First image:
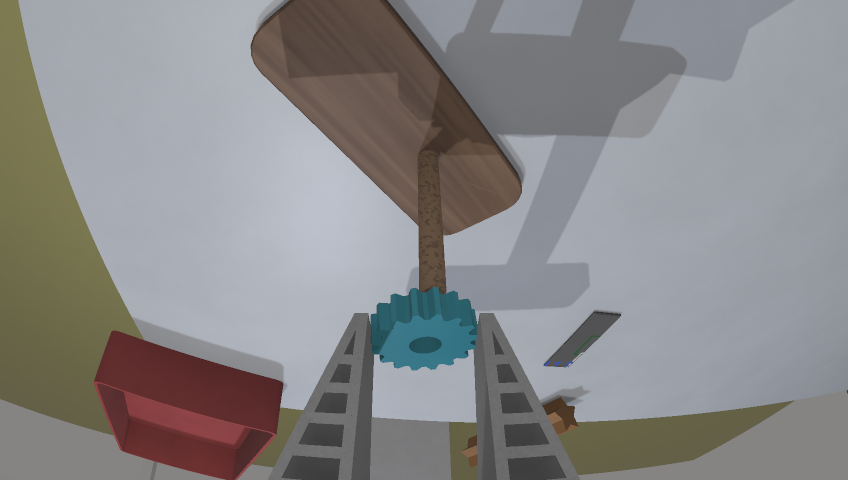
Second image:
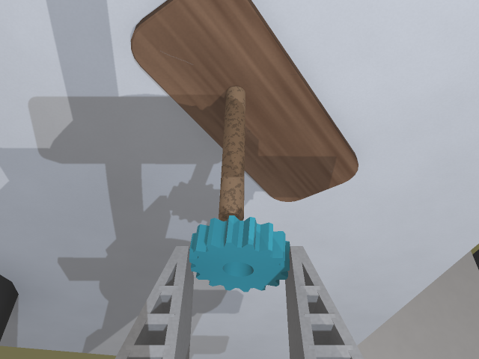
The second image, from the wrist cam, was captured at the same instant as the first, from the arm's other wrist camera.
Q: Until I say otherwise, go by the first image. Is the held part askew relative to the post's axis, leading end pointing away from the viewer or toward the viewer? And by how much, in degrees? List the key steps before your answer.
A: If it were straight, the held part would be seen about 58° from end-on
It's seen about 56° from end-on
Its rear end leans 58 - 56 = 2° toward the viewer, so its leading end points away from the viewer
=> 2° away

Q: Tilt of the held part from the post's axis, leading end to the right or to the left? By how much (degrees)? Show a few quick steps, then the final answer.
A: Leading end at (422, 319)
10 mm back along its center line: (426, 353)
If it were straight, that would be at (423, 353)
The difference has a component of 2.7 px to the right
At about 4.15 px/mm, that's 2.7 / 4.15 = 0.7 mm
Its rear end leans asin(0.7 / 10) = 4° that way, so its leading end points to the left
=> 4° left
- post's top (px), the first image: (432, 294)
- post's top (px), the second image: (231, 219)
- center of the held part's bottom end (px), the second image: (240, 243)
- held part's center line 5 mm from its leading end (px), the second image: (239, 260)
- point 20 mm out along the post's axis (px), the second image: (228, 283)
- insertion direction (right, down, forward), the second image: [0.02, -0.75, 0.66]
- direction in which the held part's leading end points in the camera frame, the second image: [0.08, -0.77, 0.64]
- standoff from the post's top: 7.9 mm
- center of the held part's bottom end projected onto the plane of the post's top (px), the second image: (240, 219)
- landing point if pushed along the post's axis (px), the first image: (422, 293)
